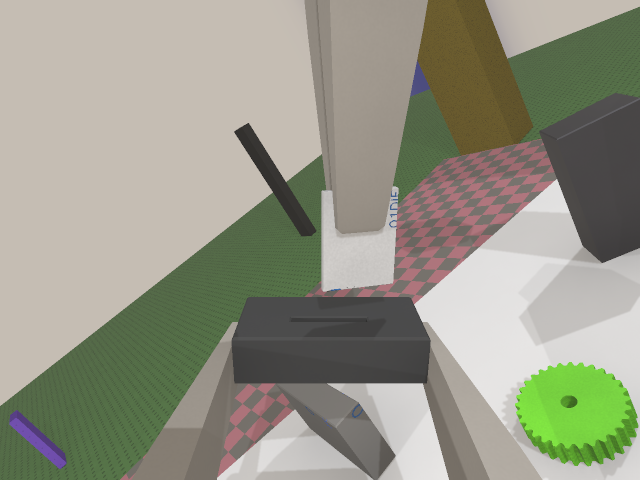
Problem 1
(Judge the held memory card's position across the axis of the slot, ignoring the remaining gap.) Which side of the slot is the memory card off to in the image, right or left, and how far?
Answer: Right, 9 mm
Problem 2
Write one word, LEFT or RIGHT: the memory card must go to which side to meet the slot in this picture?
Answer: LEFT
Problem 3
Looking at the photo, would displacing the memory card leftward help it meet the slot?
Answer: Yes
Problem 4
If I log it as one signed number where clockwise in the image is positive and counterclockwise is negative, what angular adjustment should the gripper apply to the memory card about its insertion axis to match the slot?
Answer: 16°
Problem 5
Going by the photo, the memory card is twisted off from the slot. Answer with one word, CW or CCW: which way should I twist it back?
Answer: CW
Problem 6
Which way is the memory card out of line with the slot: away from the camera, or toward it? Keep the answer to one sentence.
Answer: It is out of line away from the camera.
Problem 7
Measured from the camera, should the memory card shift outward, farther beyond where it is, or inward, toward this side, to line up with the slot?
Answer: Inward
